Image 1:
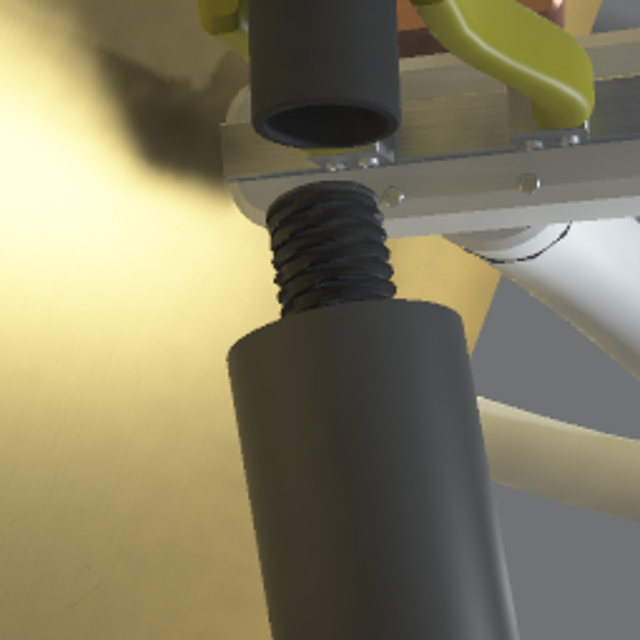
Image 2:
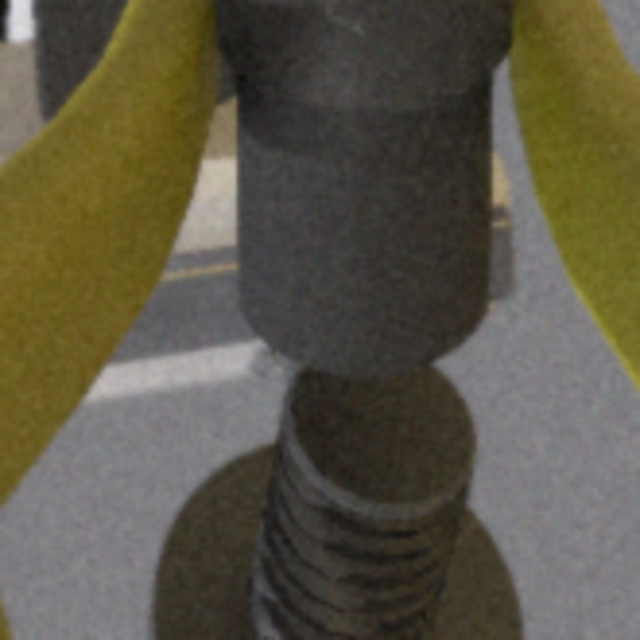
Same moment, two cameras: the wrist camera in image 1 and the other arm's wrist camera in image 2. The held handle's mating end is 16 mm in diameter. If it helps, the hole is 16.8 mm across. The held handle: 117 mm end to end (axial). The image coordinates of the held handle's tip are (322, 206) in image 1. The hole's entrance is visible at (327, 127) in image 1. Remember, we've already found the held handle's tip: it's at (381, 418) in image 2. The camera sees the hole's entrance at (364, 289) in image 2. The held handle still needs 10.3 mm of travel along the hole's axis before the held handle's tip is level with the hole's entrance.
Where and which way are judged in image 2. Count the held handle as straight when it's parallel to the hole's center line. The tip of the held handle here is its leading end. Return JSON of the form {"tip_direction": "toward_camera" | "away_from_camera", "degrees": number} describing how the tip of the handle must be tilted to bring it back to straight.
{"tip_direction": "away_from_camera", "degrees": 8.6}
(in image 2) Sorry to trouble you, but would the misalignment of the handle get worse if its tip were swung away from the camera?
No
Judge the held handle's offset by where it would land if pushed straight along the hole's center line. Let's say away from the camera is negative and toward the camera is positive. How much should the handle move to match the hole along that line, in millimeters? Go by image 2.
-1 mm
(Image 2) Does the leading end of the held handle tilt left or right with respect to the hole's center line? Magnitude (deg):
9.9 degrees right
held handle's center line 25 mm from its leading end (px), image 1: (352, 383)
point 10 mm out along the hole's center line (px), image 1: (329, 201)
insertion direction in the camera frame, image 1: [-0.04, -1.00, 0.03]
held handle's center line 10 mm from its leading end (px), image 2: (360, 515)
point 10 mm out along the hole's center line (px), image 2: (364, 406)
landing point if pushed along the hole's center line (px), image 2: (382, 298)
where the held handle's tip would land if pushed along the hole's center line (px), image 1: (319, 130)
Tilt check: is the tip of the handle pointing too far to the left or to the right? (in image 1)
left
